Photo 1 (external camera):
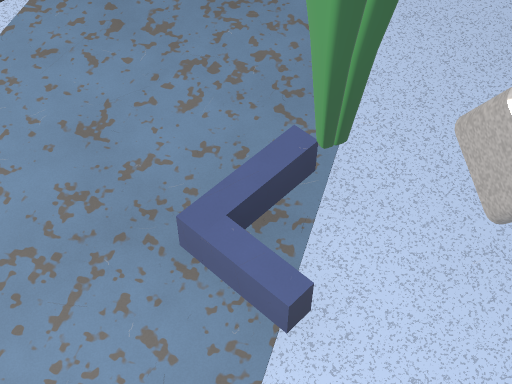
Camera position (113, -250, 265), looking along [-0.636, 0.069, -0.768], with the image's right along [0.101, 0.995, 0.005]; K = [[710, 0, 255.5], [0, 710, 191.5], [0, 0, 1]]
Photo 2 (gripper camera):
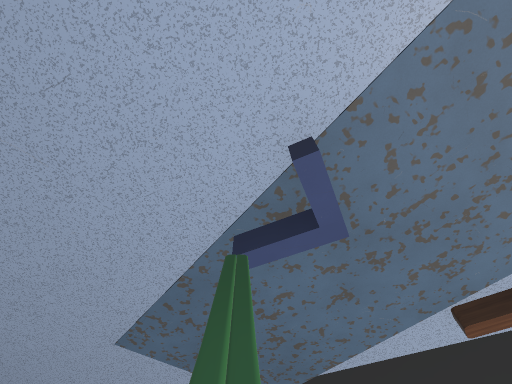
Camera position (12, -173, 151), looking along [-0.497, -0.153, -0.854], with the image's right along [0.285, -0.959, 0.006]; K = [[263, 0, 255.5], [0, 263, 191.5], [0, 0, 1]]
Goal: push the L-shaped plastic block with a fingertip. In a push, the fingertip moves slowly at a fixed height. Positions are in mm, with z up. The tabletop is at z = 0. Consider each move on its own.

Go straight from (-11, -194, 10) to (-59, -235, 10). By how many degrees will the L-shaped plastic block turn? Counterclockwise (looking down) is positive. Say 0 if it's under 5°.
-19

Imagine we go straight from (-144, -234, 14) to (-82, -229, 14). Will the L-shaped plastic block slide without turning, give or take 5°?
No.

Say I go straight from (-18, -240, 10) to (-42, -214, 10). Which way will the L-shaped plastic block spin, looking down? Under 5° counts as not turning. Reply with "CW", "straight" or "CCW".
CCW
